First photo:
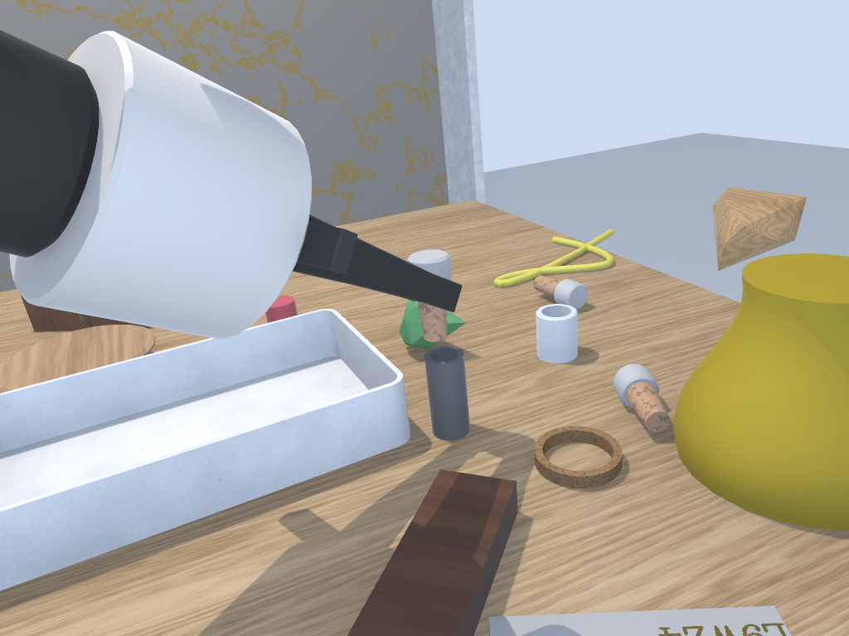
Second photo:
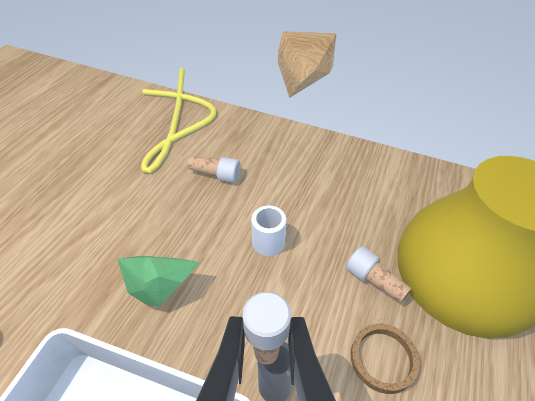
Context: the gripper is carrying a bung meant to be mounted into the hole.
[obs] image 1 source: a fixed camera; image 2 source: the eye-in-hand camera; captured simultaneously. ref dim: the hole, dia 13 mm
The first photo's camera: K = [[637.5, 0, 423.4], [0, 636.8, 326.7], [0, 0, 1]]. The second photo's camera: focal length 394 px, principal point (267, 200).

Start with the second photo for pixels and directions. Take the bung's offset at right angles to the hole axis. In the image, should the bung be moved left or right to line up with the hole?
Right
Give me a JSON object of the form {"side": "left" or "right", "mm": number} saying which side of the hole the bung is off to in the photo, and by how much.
{"side": "left", "mm": 5}
